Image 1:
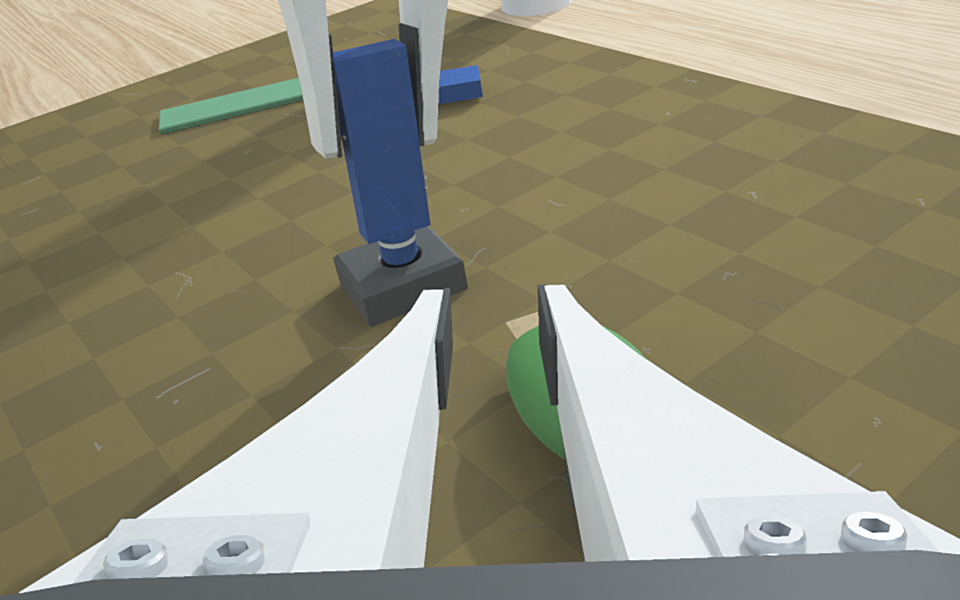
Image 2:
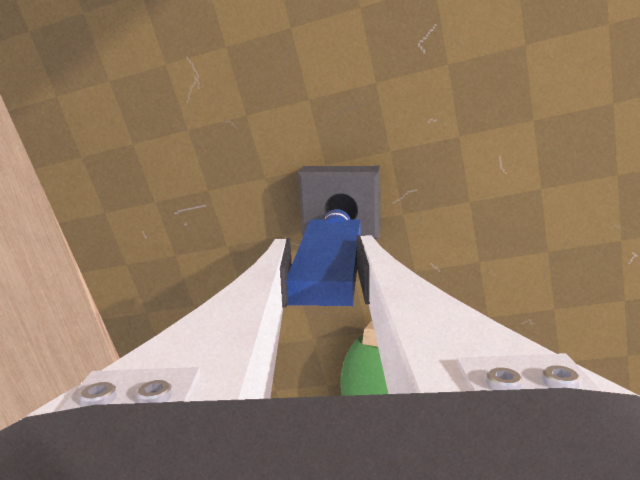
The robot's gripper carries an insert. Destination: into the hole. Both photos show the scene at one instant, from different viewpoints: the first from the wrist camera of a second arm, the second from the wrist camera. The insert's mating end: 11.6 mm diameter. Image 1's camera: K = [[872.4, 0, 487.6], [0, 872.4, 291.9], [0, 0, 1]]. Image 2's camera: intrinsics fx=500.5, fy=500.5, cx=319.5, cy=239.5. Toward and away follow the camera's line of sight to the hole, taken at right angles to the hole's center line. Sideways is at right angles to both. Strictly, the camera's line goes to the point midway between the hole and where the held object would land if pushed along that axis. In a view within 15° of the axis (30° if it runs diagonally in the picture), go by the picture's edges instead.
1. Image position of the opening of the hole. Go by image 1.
[400, 255]

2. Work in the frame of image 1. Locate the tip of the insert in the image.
[399, 256]

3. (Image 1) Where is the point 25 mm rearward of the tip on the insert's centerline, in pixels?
[387, 184]

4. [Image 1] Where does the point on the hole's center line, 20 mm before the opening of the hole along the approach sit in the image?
[387, 200]

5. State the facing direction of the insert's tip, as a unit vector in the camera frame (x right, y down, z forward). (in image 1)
[0.09, 0.84, 0.54]

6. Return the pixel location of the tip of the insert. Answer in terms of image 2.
[337, 221]

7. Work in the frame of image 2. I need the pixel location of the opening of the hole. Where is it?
[341, 209]

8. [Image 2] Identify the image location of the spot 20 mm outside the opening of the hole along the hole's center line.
[334, 226]

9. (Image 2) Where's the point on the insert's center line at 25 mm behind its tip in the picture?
[331, 243]

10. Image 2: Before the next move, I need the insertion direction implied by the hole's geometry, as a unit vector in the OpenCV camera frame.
[0.18, -0.37, 0.91]

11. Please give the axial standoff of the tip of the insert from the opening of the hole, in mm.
2.3

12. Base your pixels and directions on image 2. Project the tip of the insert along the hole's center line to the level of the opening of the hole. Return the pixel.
[338, 219]

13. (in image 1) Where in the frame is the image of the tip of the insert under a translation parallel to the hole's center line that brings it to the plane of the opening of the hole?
[401, 262]

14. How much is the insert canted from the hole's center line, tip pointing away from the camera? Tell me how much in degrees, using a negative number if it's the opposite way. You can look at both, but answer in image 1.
-1

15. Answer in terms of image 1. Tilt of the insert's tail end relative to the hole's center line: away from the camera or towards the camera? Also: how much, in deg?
1° away

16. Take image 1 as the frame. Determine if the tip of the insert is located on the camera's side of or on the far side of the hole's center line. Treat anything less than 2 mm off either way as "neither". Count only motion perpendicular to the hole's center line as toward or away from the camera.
Camera's side

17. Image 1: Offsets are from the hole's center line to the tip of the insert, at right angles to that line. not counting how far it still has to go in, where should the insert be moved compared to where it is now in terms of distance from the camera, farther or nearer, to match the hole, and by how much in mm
farther, 4.6 mm

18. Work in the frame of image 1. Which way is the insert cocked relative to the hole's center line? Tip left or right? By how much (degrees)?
3° left
